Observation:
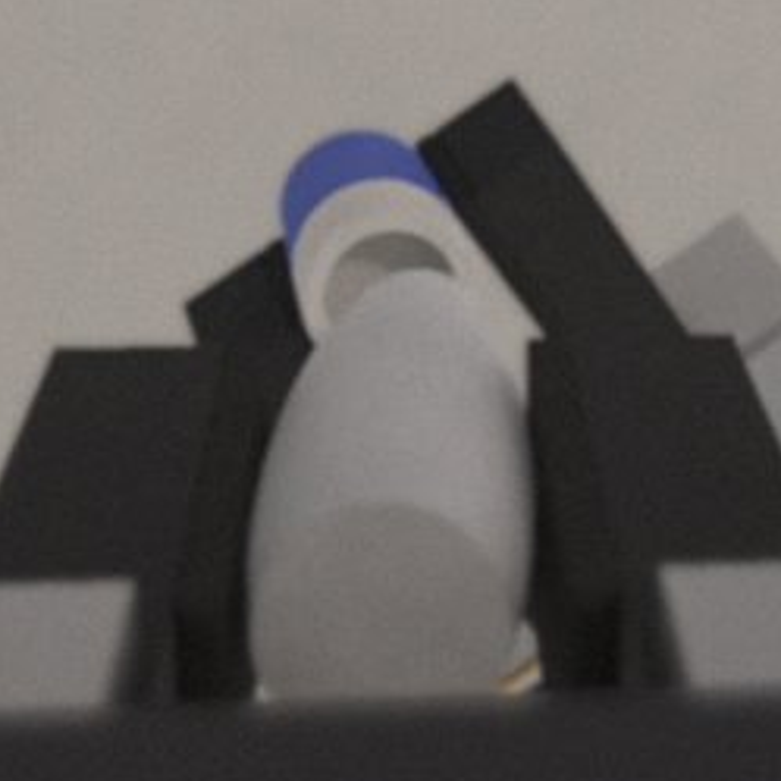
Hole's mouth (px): [391, 295]
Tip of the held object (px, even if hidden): [417, 337]
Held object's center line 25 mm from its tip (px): [409, 407]
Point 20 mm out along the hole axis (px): [427, 394]
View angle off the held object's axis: 9.7°
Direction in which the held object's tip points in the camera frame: [-0.04, -0.01, 1.00]
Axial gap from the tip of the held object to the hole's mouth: 13 mm
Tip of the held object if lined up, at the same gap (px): [413, 358]
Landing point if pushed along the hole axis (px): [394, 275]
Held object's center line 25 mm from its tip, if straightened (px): [474, 487]

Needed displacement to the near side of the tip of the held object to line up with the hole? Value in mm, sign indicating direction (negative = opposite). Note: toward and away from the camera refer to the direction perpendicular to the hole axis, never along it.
-1

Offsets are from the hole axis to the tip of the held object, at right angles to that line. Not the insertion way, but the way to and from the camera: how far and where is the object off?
1 mm too close to the camera

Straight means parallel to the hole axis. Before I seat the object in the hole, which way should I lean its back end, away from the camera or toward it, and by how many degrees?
Away from the camera, by 14.2 degrees.

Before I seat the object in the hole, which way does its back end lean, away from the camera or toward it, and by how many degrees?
Toward the camera, by 14.2 degrees.

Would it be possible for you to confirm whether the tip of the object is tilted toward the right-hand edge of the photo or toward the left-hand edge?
It is tilted toward the right-hand edge.

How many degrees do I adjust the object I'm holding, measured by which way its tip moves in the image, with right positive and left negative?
-4.6°
